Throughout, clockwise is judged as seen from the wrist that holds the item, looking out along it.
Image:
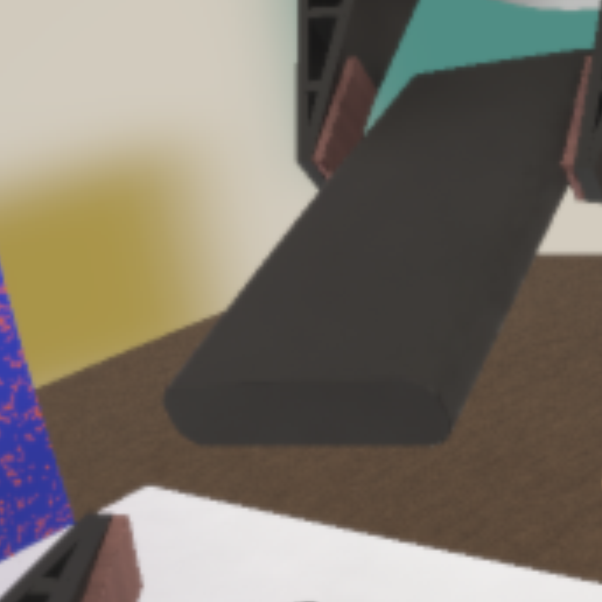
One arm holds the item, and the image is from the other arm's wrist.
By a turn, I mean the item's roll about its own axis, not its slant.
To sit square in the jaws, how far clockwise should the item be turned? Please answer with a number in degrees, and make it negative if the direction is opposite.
-8
